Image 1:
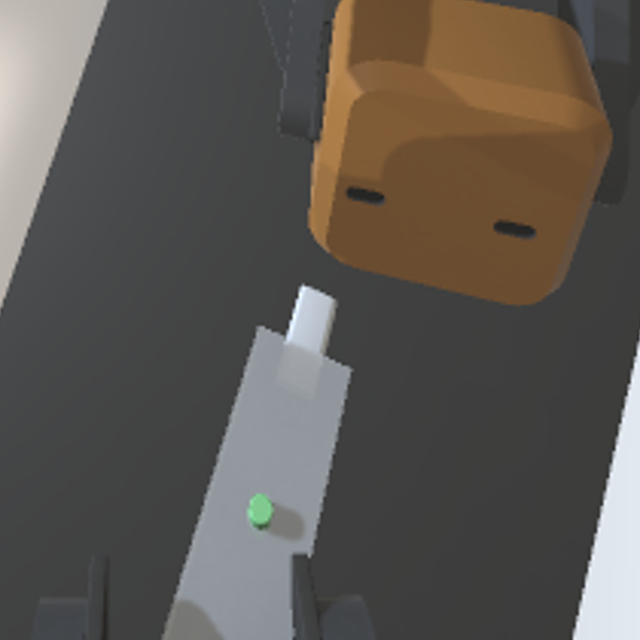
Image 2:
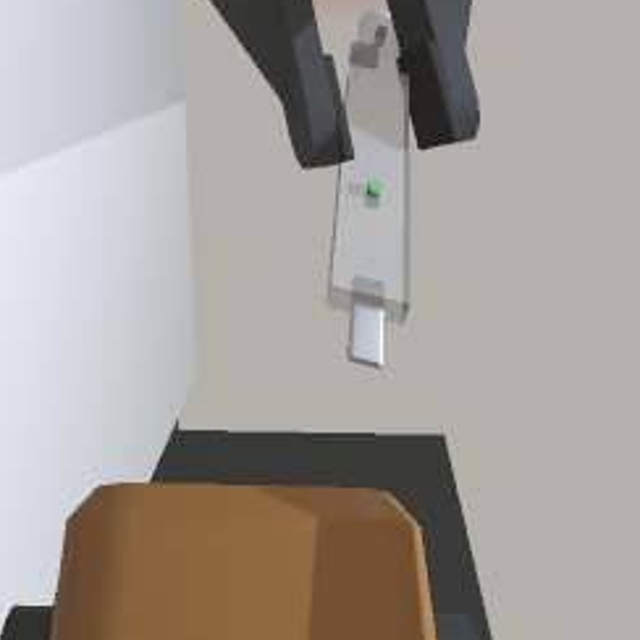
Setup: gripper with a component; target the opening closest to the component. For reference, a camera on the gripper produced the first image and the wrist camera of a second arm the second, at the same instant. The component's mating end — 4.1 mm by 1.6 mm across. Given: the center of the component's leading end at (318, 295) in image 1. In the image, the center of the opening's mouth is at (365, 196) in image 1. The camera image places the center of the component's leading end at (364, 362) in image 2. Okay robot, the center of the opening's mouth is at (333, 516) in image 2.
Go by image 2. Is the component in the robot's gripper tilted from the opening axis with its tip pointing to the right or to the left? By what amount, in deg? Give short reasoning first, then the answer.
Tip at (364, 362)
50 mm back along its center line: (378, 52)
If it were straight, that would be at (327, 18)
The difference has a component of 49.3 px to the right
At about 5.78 px/mm, that's 49.3 / 5.78 = 8.5 mm
Its back end leans asin(8.5 / 50) = 10° that way, so its tip points to the left
Answer: 10 degrees left

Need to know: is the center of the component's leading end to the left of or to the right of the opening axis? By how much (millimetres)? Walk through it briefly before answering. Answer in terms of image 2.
Tip at (364, 362), opening at (333, 516)
Gap along the axis ≈ 13.9 mm
Pushed straight in, it lands at (381, 517)
Its miss has a component of 48.0 px to the right
Scale that way ≈ 9.5 px/mm
Offset = 48.0 / 9.5 = 5.1 mm
Answer: 5.1 mm right

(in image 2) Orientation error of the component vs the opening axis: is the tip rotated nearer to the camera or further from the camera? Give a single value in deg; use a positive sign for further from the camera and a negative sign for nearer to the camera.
-10

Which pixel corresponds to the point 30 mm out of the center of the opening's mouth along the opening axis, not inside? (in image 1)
(364, 479)

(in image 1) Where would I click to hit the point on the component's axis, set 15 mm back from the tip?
(278, 449)

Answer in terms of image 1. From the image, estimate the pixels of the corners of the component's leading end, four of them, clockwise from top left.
(301, 283), (337, 299), (336, 307), (300, 290)

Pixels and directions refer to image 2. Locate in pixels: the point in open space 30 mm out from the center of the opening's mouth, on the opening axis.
(312, 223)

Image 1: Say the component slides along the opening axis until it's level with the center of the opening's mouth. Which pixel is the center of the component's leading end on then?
(324, 186)

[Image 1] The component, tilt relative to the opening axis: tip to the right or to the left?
right

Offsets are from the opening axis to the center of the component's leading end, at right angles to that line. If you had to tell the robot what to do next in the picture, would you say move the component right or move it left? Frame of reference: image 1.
I'd say move it right.

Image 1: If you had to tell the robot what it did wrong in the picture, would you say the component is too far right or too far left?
I'd say it's too far left.
